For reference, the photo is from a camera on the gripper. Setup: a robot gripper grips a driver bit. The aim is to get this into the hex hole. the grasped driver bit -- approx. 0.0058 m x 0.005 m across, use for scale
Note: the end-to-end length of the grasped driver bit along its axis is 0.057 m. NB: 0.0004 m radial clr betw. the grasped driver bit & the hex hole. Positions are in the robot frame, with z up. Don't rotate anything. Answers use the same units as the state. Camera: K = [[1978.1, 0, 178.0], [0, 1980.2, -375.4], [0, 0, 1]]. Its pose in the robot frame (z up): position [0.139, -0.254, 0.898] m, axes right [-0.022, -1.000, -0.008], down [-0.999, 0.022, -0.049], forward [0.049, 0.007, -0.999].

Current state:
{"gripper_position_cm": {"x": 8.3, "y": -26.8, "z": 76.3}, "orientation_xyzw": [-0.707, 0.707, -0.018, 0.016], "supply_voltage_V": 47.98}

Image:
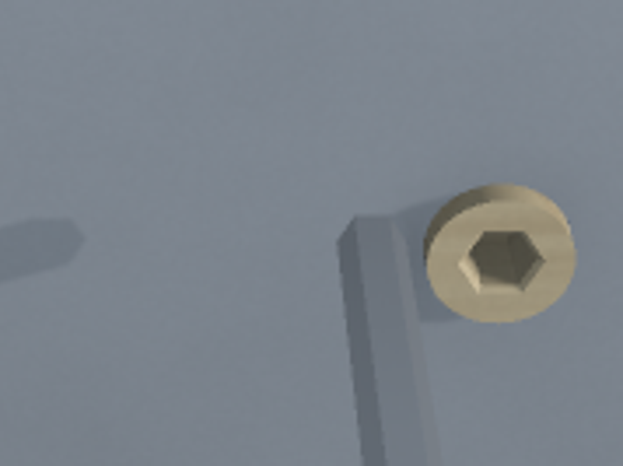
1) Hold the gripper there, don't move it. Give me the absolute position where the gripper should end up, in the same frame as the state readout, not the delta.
{"x": 8.3, "y": -26.8, "z": 76.3}
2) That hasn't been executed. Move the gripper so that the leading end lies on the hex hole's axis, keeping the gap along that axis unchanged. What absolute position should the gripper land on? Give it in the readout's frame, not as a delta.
{"x": 7.4, "y": -28.1, "z": 75.9}
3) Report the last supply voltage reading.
47.98 V
